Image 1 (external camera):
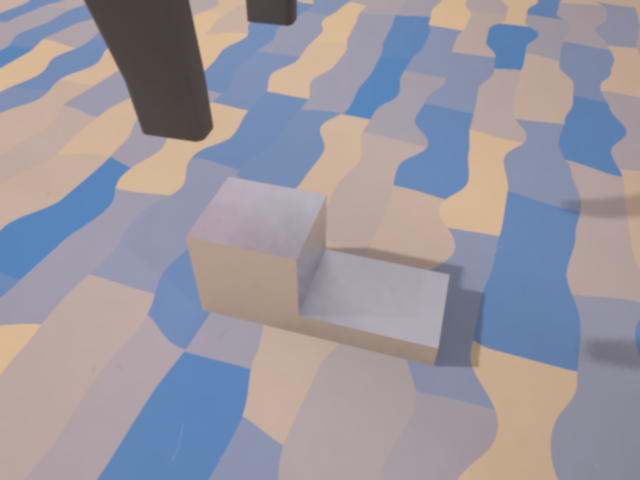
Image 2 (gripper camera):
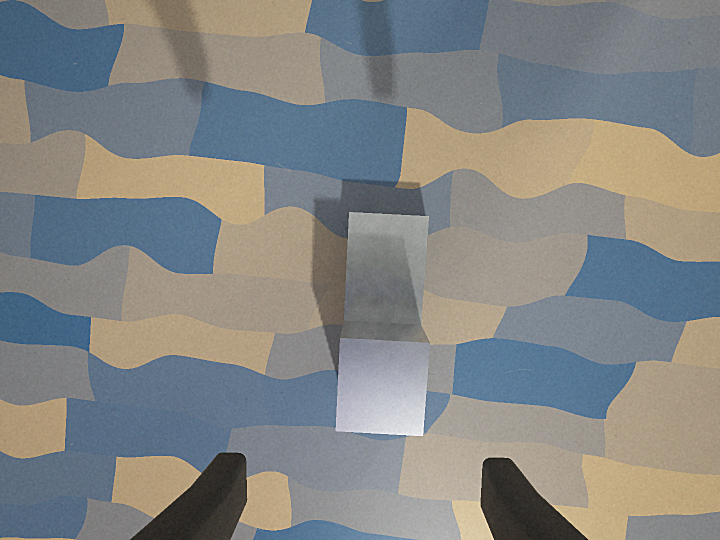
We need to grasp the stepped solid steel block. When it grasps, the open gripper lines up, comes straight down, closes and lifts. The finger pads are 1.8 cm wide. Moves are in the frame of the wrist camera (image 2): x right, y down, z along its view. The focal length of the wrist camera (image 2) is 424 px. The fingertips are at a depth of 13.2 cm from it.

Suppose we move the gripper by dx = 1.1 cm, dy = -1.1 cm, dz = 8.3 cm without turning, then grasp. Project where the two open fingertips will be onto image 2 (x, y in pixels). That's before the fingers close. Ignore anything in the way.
(311, 377) and (455, 380)

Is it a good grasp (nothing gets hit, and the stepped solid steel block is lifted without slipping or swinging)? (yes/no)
yes

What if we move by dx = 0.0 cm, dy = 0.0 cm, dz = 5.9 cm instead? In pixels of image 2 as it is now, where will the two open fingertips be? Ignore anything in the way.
(281, 415) and (443, 417)

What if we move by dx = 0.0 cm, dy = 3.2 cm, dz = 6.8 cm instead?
(285, 476) and (440, 479)

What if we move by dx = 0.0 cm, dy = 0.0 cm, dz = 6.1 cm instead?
(282, 413) and (442, 416)

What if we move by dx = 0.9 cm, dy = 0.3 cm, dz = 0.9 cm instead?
(279, 475) and (499, 479)
